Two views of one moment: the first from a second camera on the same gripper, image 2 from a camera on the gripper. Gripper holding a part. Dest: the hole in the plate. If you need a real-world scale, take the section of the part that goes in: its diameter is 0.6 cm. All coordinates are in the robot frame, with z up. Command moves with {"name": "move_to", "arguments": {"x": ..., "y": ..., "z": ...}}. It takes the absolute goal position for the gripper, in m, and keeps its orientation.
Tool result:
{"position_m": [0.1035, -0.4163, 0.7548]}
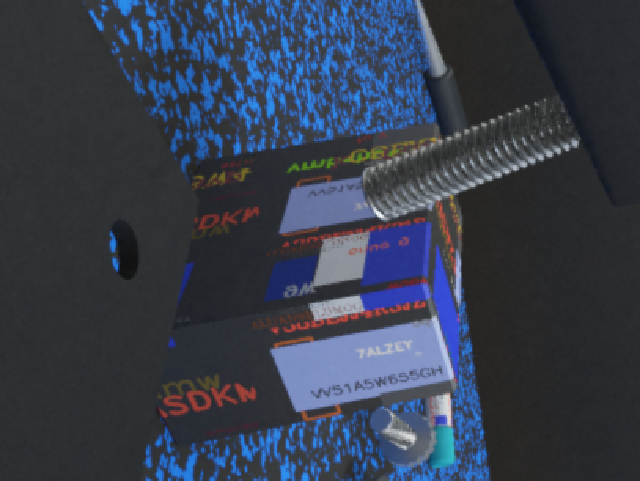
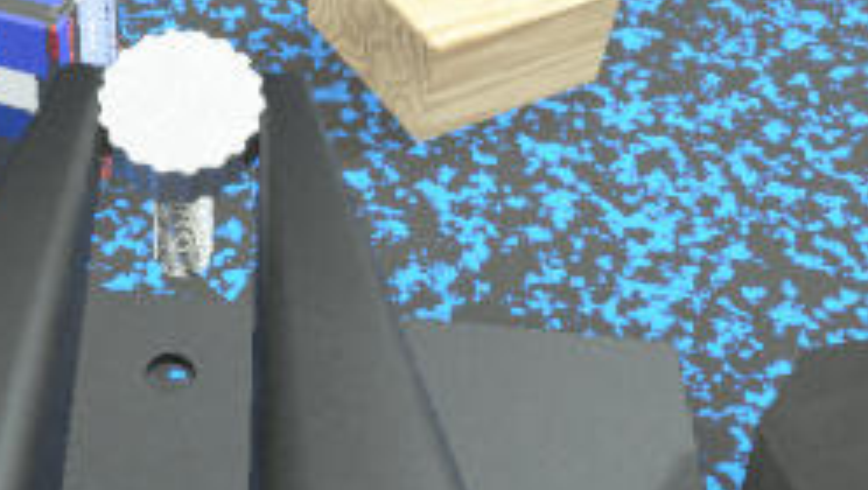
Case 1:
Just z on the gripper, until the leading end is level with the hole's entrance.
{"name": "move_to", "arguments": {"x": 0.1035, "y": -0.4163, "z": 0.7287}}
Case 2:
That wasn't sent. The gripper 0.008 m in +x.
{"name": "move_to", "arguments": {"x": 0.1115, "y": -0.4163, "z": 0.7548}}
